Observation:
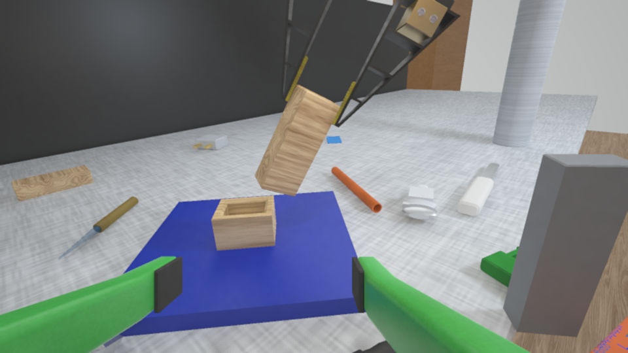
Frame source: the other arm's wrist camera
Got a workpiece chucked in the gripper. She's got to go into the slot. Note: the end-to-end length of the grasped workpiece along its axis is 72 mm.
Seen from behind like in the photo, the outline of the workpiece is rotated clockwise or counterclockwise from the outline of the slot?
counterclockwise
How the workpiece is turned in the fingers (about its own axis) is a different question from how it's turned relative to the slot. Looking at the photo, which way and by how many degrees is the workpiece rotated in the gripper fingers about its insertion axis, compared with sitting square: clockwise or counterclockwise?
counterclockwise, 29°
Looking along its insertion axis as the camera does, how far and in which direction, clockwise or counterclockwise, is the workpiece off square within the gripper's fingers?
It's 29° counterclockwise off square in the fingers.
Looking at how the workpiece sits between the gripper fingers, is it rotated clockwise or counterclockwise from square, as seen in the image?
Counterclockwise
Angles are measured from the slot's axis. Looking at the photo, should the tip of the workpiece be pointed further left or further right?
It should be pointed further right.
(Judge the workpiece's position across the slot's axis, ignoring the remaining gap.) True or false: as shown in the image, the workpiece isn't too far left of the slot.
True
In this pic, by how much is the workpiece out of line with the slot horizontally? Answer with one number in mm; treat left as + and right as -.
-23.0 mm
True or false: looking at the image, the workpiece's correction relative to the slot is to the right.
False
